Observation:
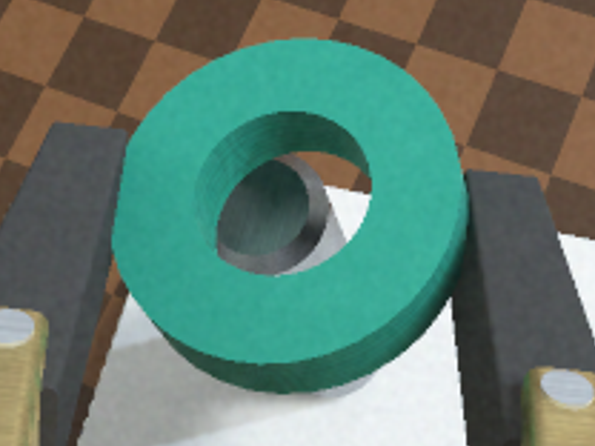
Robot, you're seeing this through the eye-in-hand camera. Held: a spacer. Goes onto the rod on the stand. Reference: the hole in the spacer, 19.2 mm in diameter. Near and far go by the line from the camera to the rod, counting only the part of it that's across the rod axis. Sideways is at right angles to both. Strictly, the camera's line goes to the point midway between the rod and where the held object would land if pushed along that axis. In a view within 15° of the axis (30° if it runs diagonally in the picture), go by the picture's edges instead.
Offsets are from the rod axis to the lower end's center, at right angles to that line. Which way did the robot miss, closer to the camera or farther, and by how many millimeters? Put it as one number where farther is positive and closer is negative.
-8.4 mm

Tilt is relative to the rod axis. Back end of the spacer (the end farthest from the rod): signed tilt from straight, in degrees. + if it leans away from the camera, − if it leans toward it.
5.3°

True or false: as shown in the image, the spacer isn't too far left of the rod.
True

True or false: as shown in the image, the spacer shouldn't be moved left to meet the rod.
False
